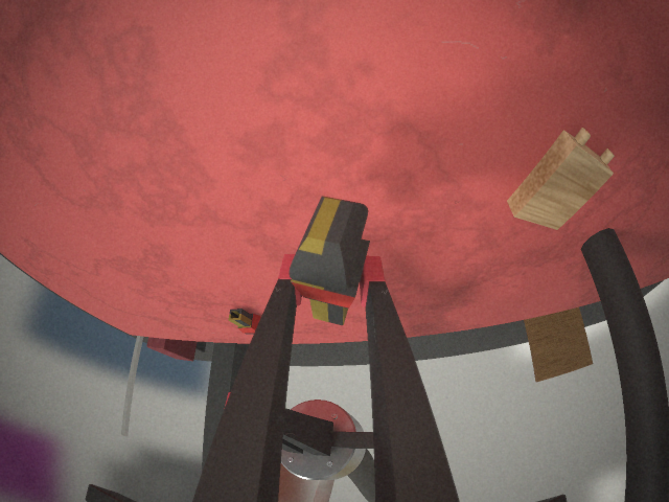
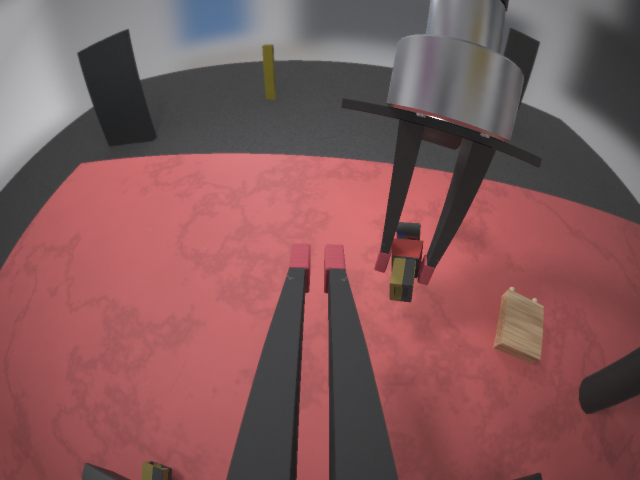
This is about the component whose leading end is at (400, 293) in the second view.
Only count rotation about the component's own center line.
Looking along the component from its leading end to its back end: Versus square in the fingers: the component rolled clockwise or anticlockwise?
anticlockwise
